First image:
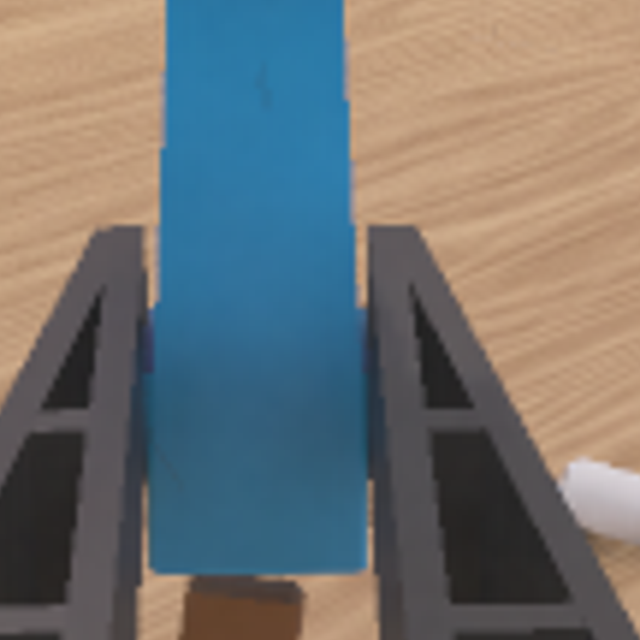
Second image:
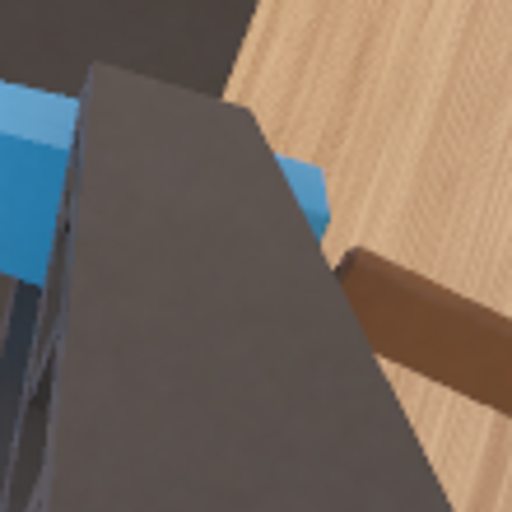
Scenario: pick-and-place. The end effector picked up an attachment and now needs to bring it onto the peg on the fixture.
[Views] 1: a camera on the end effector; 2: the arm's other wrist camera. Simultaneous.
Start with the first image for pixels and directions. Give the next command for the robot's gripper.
Tilt the attachment's rear end 7° right and 5° away from the camera, pivoting on its leading end. Then slide it straight on.
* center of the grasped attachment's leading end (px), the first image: (257,539)
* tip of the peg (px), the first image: (248,580)
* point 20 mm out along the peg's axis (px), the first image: (285,322)
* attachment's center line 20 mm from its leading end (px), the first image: (256,285)
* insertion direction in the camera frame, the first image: [-0.13, 0.92, 0.37]
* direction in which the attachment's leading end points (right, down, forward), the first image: [0.00, 0.90, 0.44]
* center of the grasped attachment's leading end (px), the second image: (297,262)
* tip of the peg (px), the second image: (329,281)
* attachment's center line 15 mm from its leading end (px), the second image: (133,213)
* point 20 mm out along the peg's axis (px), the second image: (123,183)
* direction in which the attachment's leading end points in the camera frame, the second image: [0.95, 0.29, 0.15]
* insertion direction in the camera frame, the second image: [0.89, 0.43, 0.14]
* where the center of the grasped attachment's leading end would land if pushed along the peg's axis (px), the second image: (330,278)
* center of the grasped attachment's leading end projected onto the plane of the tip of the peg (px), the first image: (251,580)
